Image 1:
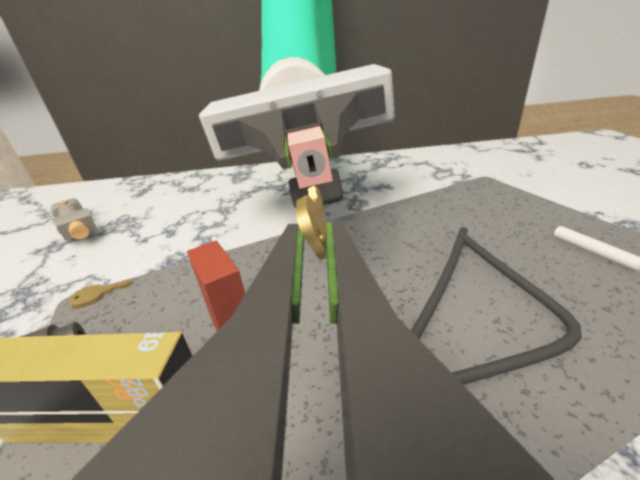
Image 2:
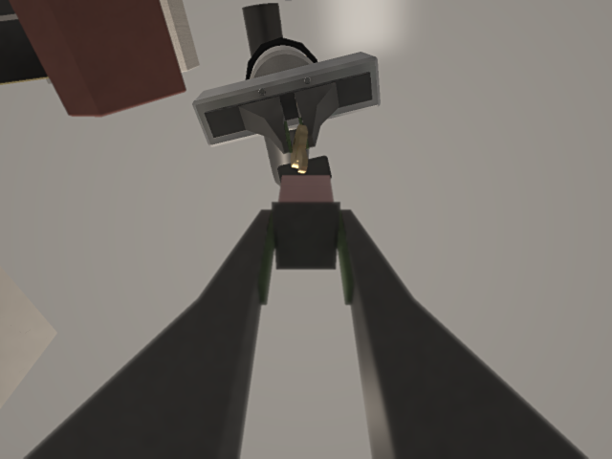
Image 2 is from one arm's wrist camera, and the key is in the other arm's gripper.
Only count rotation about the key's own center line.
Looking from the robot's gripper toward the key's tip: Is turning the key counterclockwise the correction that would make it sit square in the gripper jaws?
no
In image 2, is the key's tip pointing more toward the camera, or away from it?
toward
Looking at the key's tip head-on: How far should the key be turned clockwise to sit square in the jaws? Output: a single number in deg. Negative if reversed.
-27
